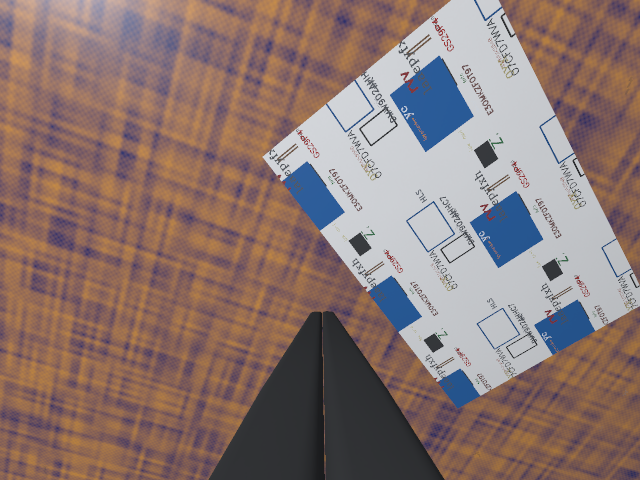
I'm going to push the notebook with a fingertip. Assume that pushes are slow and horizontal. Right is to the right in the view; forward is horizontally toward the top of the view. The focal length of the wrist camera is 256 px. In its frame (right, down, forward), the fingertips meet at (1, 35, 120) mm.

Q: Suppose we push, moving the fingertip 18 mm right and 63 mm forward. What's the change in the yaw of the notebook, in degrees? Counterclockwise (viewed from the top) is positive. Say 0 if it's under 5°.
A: -23

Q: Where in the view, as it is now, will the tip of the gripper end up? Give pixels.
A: (366, 177)

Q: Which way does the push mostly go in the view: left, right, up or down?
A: up
